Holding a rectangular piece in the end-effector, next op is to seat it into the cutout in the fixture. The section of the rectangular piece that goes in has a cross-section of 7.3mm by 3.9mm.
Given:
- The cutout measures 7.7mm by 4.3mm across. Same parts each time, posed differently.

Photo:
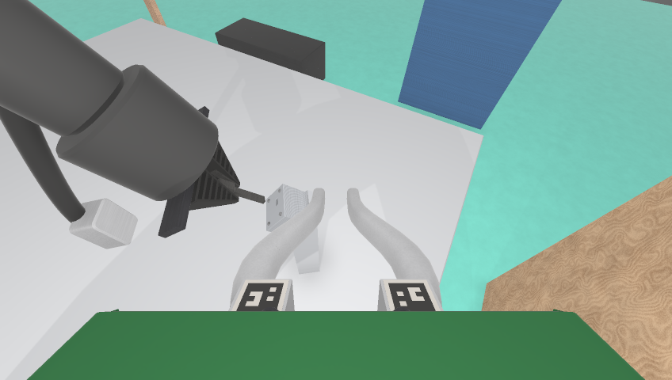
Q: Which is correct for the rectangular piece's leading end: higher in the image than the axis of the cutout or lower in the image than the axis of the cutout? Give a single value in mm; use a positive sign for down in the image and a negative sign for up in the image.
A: +2.0

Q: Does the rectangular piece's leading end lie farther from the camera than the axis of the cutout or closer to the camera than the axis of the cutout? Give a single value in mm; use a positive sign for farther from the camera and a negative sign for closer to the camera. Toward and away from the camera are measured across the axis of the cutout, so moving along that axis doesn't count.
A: +3.8

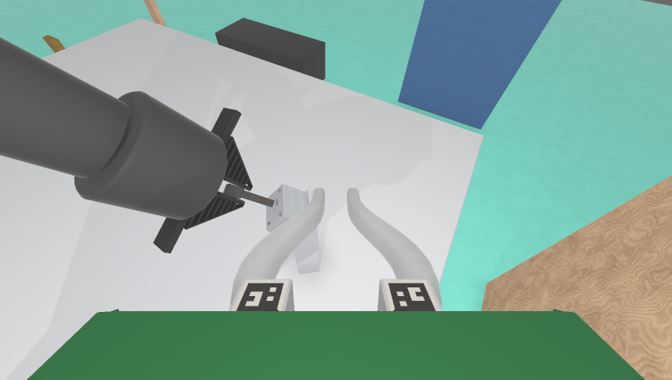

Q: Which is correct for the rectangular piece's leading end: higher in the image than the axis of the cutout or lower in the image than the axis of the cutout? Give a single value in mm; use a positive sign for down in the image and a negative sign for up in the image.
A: +3.0

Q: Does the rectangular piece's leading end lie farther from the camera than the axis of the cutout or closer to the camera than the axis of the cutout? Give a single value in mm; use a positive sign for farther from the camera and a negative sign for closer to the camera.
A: +3.4

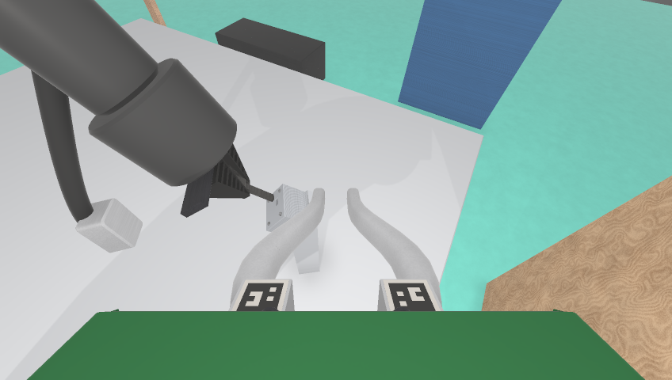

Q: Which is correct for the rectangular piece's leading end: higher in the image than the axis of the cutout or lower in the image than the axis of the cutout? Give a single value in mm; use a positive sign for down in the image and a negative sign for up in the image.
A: -2.5

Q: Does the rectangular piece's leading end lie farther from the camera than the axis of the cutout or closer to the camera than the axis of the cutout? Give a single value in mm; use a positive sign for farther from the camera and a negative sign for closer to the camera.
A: +4.4

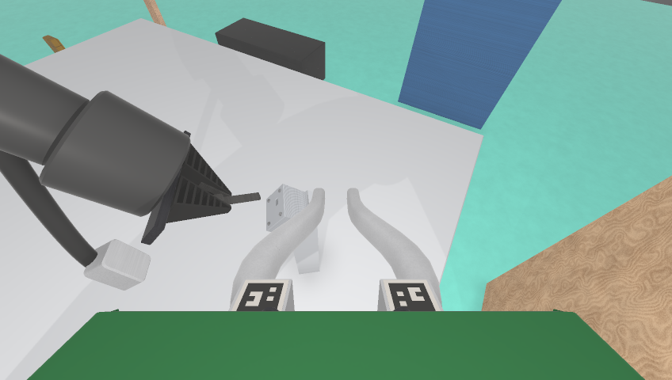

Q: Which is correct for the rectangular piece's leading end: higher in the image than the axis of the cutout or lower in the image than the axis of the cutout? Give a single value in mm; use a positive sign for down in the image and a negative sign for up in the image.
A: -0.5

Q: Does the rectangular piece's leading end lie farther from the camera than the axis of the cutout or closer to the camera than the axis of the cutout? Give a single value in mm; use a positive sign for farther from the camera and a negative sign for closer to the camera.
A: +3.4

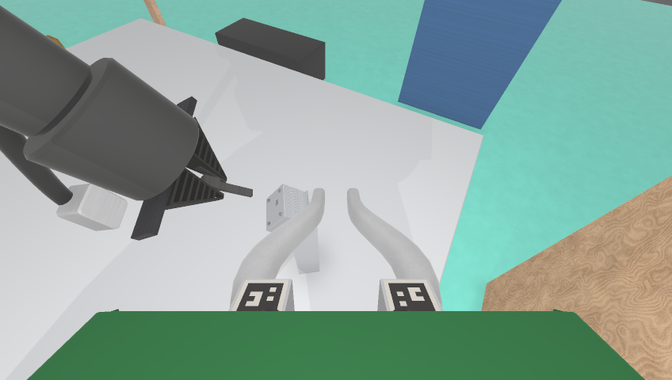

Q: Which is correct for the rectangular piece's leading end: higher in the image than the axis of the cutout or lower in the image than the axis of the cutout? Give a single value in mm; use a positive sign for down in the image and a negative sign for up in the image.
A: -0.7

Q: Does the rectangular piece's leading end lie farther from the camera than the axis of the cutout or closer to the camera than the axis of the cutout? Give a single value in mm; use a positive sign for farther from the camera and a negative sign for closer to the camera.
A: +7.4
